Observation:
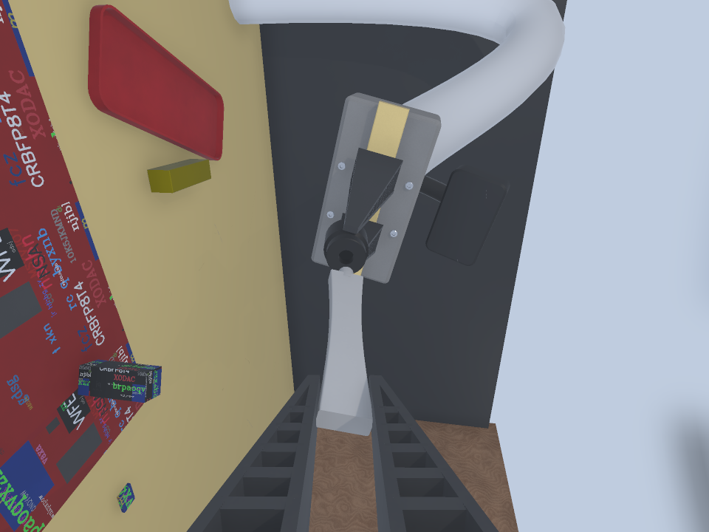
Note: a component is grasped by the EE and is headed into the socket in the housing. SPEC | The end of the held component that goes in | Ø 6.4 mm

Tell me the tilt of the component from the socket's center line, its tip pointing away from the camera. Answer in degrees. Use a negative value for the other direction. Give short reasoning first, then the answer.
Tip at [345, 273]
50 mm back along its center line: [345, 348]
If it were straight, that would be at [345, 348]
The difference has a component of 0.0 px closer to the camera
At about 2.68 px/mm, that's 0.0 / 2.68 = 0.0 mm
Its tail end leans asin(0.0 / 50) = 0° that way
So: 0
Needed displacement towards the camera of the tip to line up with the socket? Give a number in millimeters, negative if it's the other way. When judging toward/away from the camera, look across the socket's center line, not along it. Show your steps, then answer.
Tip at [345, 273], socket at [346, 257]
Gap along the axis ≈ 18.5 mm
Pushed straight in, it lands at [345, 254]
Its miss has a component of 2.5 px closer to the camera
Scale that way ≈ 1.98 px/mm
Offset = 2.5 / 1.98 = 1.3 mm
So: -1.3
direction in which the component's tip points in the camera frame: [0.00, -0.43, 0.90]
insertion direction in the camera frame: [0.00, -0.43, 0.90]
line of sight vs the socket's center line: 25 degrees
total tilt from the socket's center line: 0 degrees
